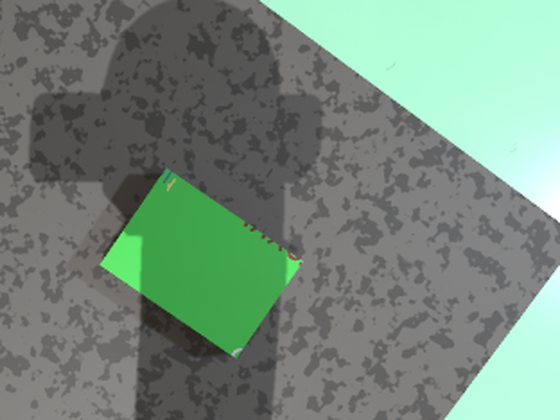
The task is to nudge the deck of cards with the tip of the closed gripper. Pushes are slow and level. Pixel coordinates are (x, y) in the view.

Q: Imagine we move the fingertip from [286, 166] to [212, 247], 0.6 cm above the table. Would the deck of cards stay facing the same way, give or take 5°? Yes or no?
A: Yes
